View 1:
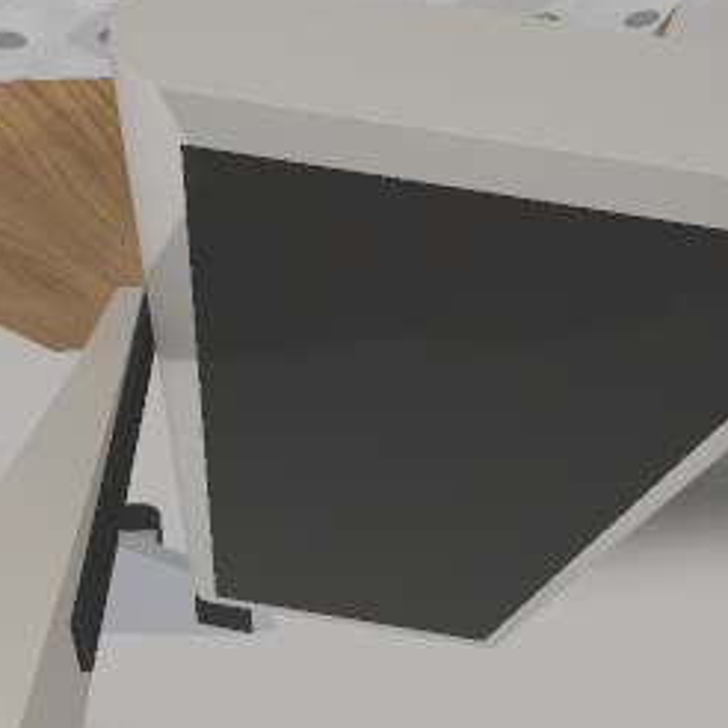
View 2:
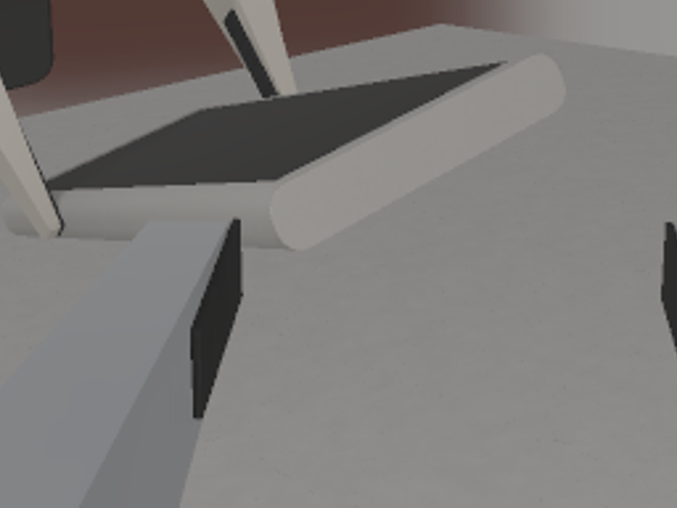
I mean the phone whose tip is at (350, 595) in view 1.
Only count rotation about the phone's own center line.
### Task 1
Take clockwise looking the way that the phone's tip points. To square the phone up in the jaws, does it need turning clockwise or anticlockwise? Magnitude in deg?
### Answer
Anticlockwise, 8°
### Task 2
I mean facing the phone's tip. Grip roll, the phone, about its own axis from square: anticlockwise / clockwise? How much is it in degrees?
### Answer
Anticlockwise, 8°
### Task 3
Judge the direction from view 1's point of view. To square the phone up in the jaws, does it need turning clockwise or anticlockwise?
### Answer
Anticlockwise
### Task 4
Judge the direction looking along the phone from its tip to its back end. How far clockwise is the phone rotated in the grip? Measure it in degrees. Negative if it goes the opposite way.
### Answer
-8
